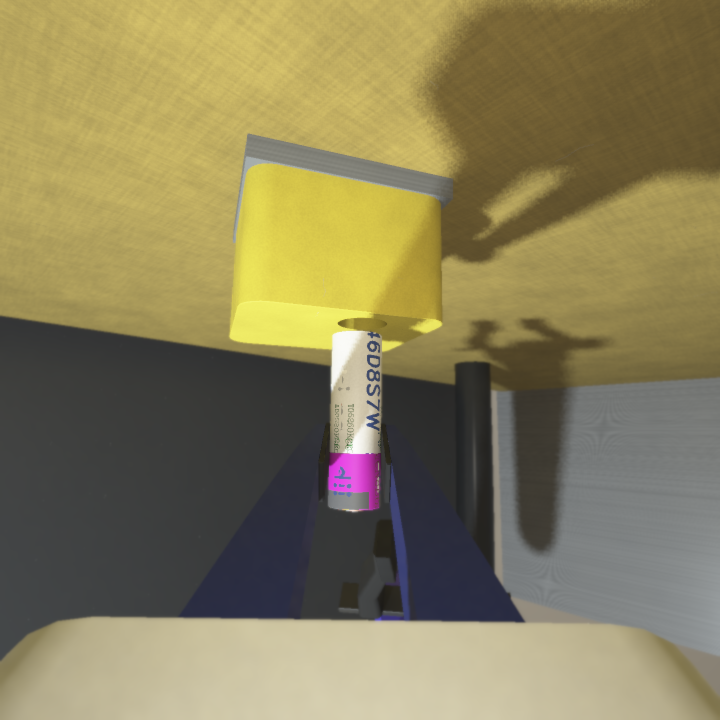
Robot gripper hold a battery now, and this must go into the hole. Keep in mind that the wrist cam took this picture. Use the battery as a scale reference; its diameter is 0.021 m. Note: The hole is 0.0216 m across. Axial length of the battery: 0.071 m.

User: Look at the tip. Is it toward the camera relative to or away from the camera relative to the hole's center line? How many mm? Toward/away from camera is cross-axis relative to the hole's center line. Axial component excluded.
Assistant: Toward, 3.7 mm
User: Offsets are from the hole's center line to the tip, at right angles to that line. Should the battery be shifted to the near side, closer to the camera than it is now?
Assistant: No
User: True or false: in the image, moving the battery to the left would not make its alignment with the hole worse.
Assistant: False
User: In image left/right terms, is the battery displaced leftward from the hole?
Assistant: Yes
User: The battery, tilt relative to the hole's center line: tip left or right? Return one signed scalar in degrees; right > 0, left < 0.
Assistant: 0.0
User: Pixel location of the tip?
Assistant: [357, 335]
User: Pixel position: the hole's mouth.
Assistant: [362, 324]
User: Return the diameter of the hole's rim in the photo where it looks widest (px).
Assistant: 49 px
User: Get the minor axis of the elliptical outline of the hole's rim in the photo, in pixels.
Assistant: 12 px
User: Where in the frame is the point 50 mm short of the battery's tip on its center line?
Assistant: [355, 455]
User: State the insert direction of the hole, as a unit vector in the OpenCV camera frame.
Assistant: [0.02, -0.99, 0.17]
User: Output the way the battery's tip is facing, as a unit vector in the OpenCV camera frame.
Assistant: [0.02, -0.99, 0.17]
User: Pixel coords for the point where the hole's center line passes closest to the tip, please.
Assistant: [362, 337]
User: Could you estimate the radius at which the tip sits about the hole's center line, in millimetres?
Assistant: 4.3 mm
